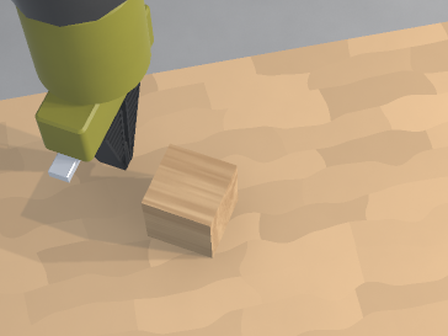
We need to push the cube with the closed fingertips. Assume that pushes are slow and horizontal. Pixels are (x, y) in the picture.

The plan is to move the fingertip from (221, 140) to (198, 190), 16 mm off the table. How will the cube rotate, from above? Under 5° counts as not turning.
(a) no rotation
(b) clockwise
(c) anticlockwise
a
